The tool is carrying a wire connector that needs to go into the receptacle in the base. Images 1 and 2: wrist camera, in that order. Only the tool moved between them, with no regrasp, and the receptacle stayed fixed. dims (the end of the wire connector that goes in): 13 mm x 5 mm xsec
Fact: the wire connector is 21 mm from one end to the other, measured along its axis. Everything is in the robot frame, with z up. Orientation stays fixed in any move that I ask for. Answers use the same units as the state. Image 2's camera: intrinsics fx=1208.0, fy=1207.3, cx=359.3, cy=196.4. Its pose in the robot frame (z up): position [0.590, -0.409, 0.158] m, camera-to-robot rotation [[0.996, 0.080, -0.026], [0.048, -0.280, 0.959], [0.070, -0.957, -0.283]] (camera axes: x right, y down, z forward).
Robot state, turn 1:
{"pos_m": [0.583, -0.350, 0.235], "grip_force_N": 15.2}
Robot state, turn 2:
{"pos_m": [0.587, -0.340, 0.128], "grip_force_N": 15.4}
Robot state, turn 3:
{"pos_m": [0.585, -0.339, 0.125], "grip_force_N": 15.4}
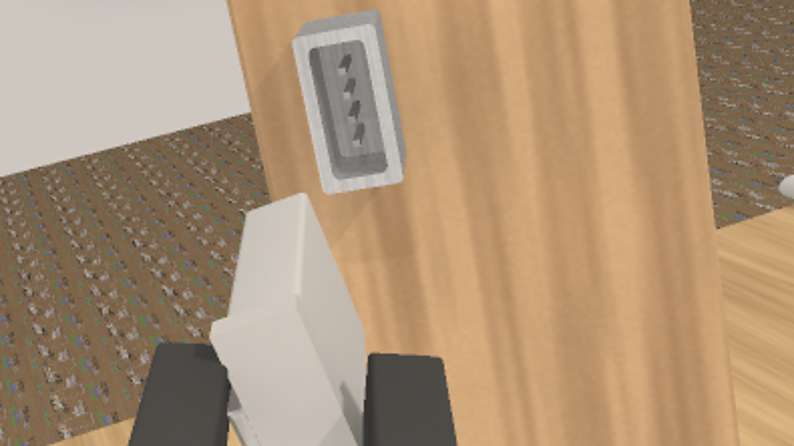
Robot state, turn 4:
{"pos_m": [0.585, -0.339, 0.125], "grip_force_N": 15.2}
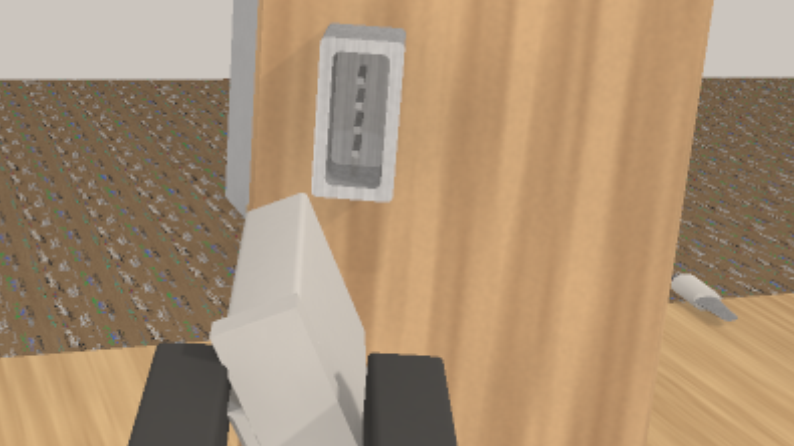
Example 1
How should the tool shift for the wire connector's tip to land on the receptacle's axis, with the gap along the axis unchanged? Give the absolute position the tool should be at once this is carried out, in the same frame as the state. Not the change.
[0.587, -0.339, 0.131]
